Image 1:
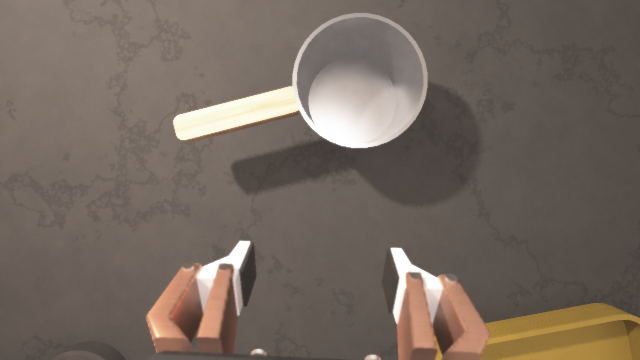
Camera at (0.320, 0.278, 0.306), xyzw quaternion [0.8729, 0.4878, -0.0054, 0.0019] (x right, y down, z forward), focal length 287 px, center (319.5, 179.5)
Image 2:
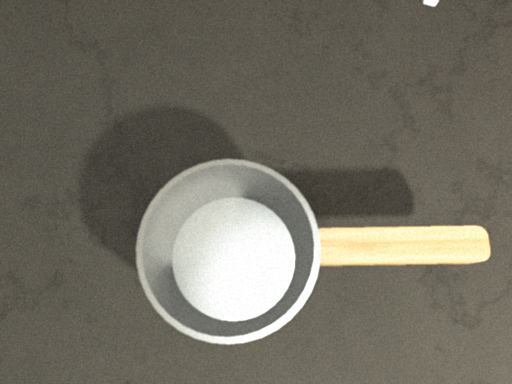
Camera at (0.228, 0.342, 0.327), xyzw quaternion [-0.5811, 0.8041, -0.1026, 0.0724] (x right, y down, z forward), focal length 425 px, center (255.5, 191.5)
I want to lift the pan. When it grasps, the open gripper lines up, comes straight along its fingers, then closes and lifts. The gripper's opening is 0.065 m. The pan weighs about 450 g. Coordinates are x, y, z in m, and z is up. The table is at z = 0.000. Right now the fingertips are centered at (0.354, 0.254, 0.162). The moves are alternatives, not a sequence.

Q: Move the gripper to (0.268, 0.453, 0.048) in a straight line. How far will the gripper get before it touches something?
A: About 0.210 m

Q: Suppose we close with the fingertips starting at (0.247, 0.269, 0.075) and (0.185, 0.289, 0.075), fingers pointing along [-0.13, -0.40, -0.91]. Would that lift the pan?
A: No

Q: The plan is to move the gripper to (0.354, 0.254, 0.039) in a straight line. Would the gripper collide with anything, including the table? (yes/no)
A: no
